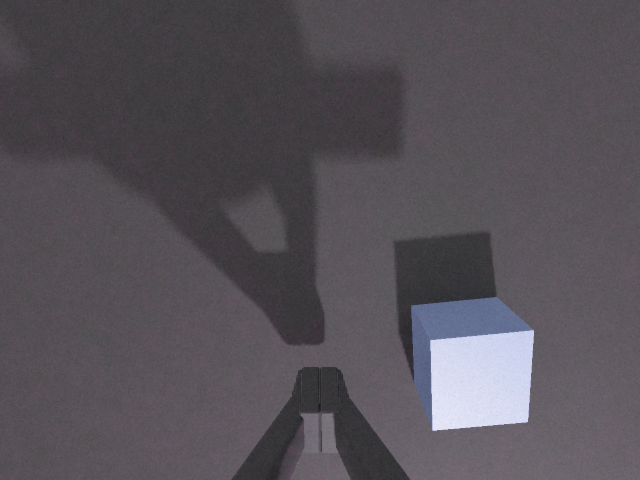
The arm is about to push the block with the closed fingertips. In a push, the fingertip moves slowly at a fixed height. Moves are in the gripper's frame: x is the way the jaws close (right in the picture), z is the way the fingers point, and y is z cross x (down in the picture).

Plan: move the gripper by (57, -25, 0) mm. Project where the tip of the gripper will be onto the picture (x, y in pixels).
(454, 333)

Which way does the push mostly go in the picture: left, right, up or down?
right

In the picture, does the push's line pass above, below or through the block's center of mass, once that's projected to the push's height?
Above it

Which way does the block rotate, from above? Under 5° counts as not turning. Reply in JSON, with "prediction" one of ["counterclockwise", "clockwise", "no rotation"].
{"prediction": "clockwise"}
